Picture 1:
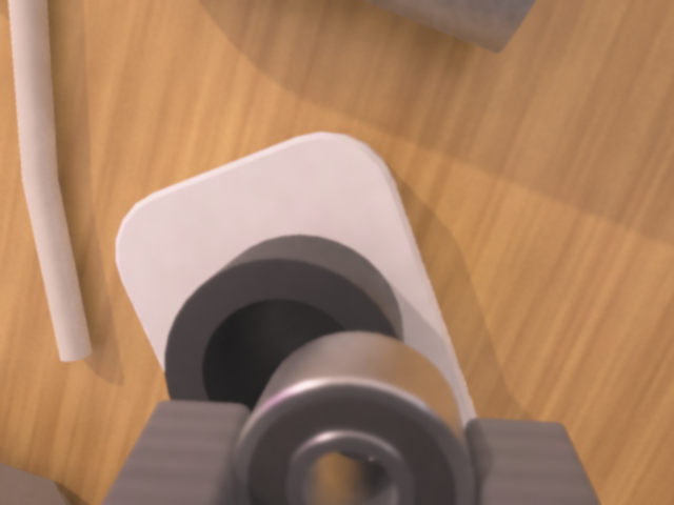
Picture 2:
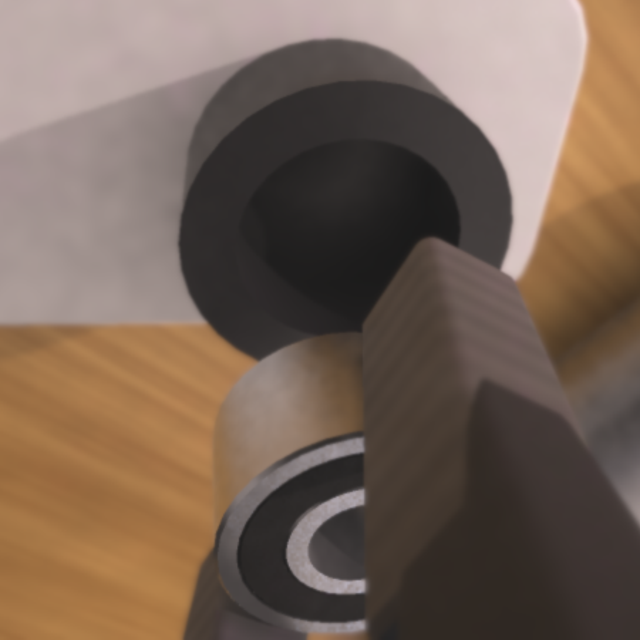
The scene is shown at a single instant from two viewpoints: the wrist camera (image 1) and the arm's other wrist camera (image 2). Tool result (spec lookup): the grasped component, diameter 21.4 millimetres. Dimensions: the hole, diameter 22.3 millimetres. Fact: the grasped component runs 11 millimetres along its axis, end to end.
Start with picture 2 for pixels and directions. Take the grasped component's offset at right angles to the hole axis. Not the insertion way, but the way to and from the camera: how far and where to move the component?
9.5 mm closer to the camera
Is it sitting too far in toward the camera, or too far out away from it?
Too far out away from it
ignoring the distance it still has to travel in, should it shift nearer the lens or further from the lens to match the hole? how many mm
nearer the lens, 9.5 mm
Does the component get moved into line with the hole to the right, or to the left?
right
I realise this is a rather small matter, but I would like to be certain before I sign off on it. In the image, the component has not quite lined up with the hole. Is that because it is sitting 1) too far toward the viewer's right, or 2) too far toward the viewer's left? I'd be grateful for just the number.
2
